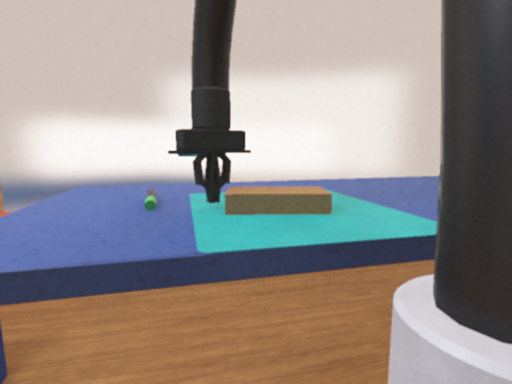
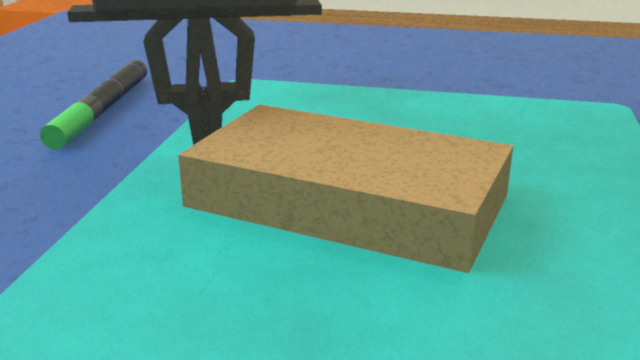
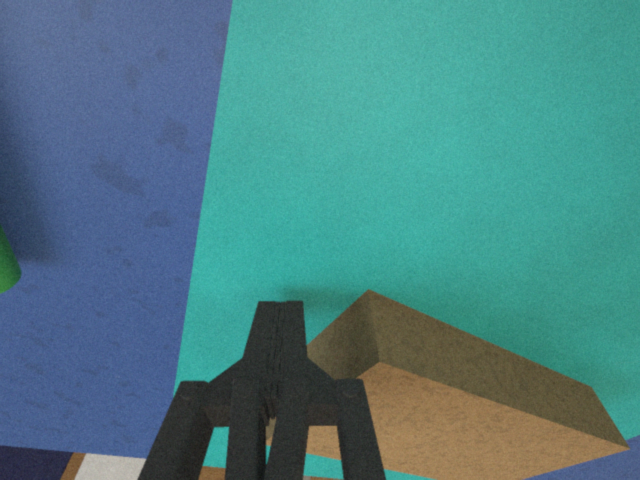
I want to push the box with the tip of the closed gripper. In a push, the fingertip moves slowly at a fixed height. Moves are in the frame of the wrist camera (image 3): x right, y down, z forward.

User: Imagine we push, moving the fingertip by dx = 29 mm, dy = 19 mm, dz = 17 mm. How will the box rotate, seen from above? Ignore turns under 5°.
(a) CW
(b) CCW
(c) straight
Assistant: c

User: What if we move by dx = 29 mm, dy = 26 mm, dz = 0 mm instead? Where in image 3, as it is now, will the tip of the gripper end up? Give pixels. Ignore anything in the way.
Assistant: (361, 384)
